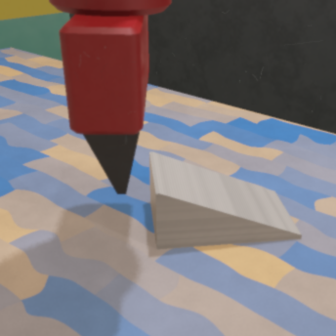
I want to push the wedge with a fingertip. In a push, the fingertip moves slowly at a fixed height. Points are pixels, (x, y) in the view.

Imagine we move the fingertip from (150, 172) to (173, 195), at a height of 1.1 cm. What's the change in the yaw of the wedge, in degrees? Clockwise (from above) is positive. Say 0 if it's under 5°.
-24
